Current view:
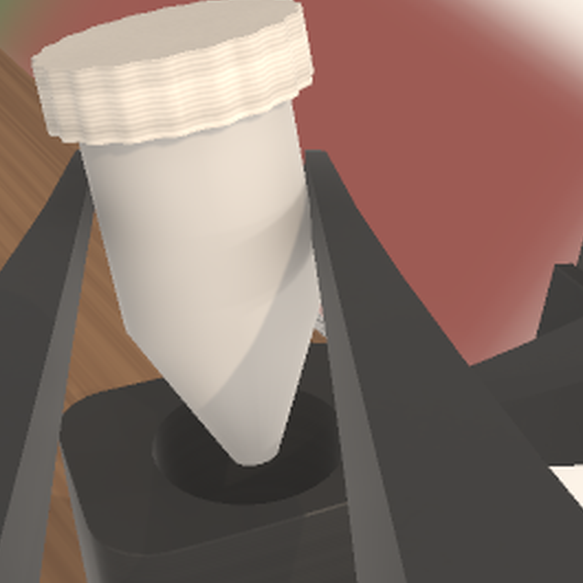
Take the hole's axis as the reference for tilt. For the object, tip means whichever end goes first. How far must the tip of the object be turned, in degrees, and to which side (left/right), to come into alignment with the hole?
6.7 degrees, left
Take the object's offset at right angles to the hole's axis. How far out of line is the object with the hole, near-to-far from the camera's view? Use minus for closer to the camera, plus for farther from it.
-3 mm
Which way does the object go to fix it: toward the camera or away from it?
Away from the camera, 3 mm.
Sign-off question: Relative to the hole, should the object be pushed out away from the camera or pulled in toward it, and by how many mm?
Out away from the camera, 3 mm
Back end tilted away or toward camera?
away
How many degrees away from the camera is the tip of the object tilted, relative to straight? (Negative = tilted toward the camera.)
-5.2°
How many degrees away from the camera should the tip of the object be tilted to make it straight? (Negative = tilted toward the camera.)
5.2°
